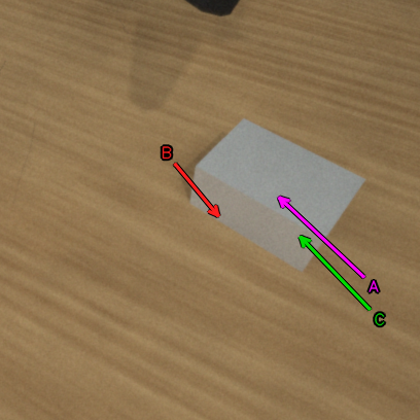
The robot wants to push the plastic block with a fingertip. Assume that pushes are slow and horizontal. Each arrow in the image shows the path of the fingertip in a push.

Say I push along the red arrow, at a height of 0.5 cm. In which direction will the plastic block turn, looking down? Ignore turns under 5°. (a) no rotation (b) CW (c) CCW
c

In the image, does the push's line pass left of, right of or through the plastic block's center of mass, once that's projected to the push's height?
Left of it

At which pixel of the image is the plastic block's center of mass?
(271, 192)

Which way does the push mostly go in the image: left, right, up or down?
down

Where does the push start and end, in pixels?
From (175, 164) to (217, 215)
